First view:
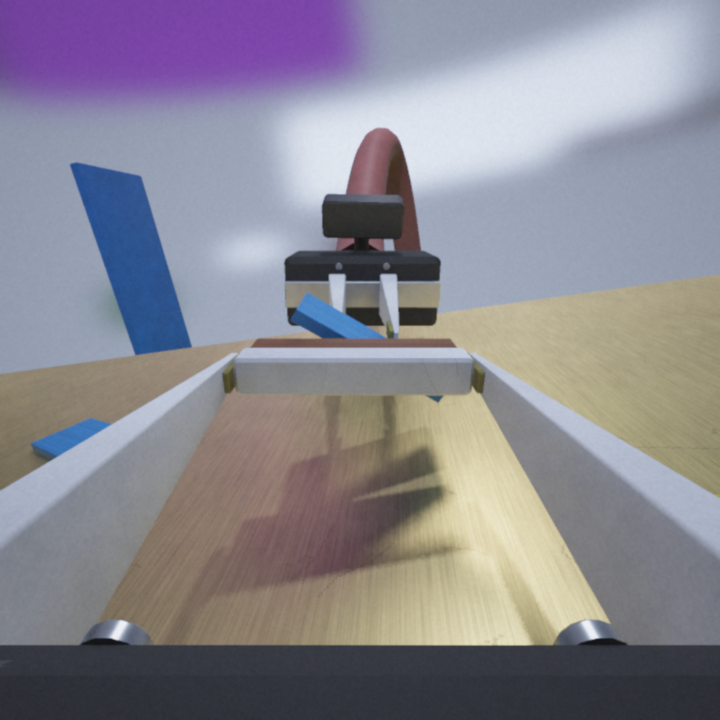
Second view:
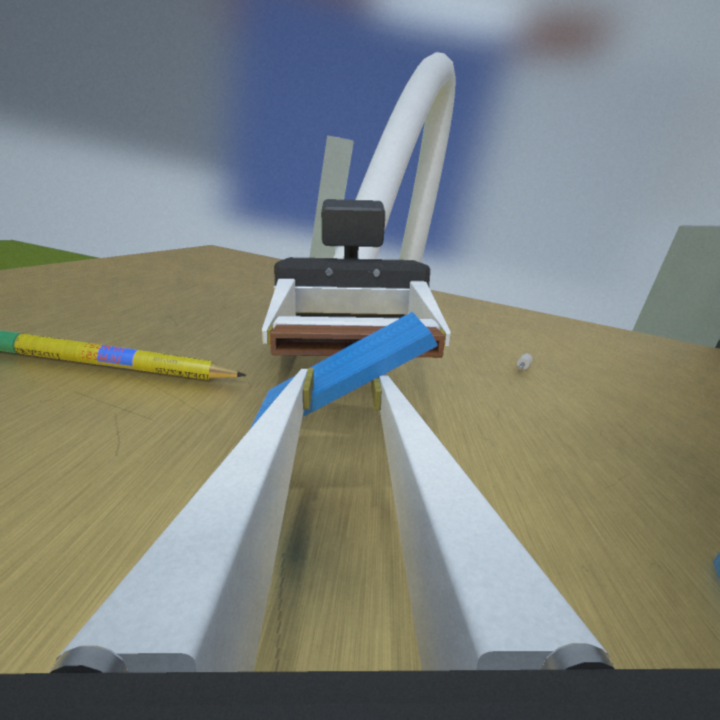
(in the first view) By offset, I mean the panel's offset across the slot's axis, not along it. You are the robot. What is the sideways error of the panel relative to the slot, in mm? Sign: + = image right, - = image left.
+6 mm

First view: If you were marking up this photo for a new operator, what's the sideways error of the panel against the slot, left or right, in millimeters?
Right, 6 mm

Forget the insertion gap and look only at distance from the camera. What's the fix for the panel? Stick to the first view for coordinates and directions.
Move it toward the camera.
